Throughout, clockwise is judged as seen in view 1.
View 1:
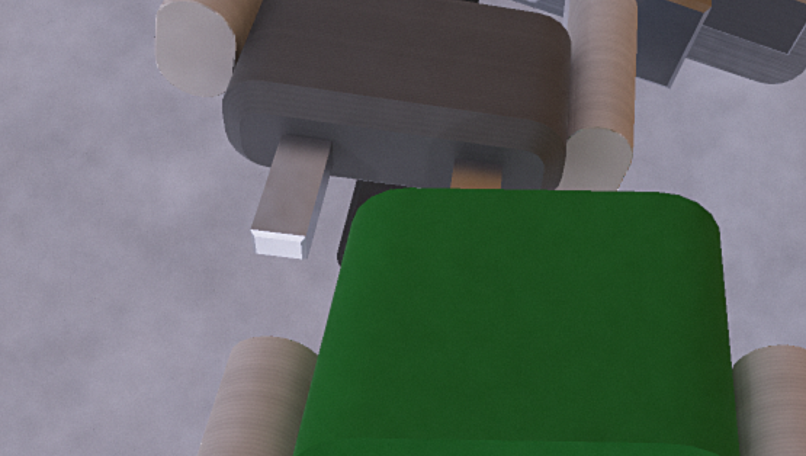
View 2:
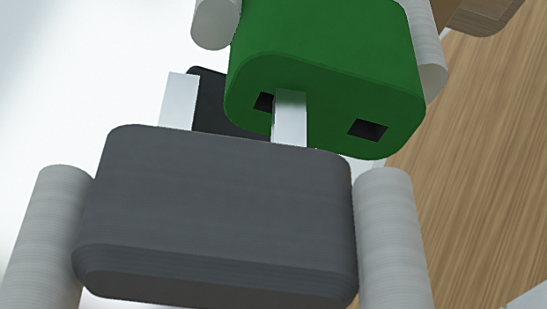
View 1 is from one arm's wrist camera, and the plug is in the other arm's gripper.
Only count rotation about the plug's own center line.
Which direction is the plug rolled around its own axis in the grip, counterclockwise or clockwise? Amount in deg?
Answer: counterclockwise, 10°

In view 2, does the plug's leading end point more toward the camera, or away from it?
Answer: away

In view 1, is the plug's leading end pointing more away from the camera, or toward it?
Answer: toward

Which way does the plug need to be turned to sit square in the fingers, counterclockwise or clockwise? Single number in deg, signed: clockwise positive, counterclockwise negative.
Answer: 10
